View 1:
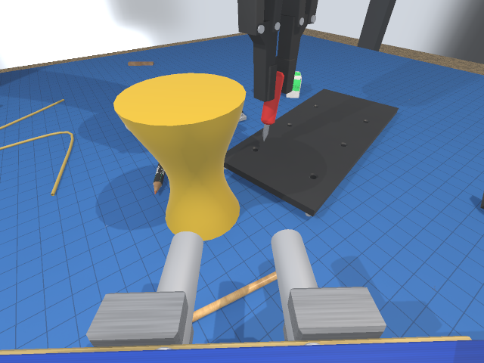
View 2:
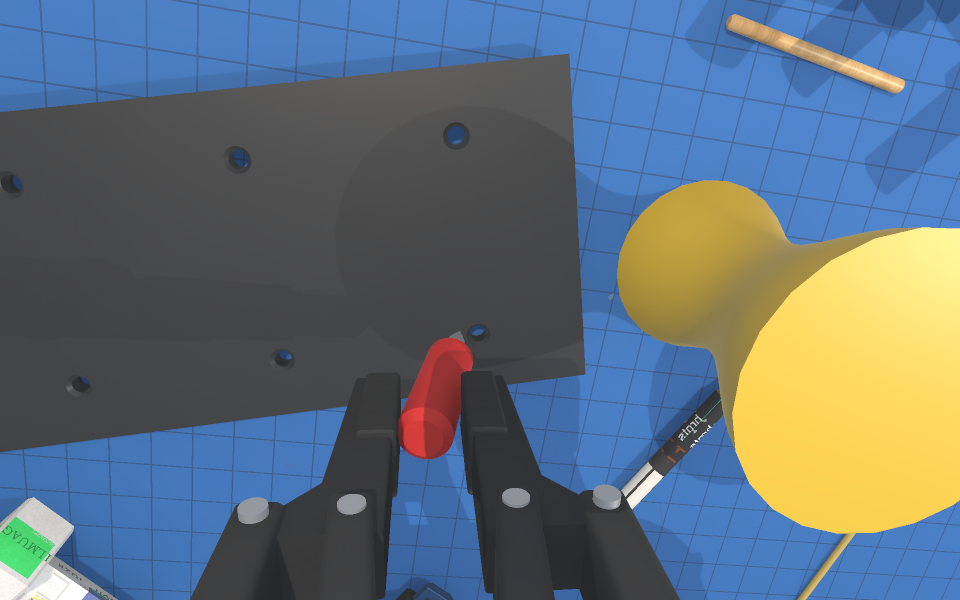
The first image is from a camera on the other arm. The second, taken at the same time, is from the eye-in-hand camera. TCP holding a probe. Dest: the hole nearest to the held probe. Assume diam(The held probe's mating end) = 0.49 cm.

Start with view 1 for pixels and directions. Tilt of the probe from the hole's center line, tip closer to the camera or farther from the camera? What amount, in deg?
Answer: 8° closer

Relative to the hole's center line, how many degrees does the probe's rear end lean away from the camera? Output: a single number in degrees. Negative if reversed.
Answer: 8

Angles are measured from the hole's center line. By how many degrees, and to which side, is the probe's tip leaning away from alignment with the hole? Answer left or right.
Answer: 7 degrees, left

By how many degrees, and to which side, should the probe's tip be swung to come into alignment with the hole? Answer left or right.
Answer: 7 degrees, right

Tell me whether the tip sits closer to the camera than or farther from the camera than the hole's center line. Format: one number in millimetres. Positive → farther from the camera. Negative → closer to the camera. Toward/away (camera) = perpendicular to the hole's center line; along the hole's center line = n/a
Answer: 1.8

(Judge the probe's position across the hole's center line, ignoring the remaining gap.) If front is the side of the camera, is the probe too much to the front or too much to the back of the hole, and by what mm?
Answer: Too much to the back, 1.8 mm.
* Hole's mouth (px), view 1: (255, 149)
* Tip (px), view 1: (263, 141)
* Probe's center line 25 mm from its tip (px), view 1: (268, 115)
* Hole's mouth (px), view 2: (478, 335)
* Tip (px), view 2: (459, 332)
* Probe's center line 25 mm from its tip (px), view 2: (447, 367)
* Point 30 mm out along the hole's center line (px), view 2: (487, 375)
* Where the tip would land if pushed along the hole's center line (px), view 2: (457, 322)
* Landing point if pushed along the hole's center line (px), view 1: (263, 148)

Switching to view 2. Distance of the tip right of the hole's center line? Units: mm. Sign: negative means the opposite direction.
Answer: -5.7

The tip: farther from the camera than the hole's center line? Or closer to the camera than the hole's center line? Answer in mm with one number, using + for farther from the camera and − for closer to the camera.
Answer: -5.6

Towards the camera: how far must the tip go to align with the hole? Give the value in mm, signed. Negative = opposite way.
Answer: -5.6
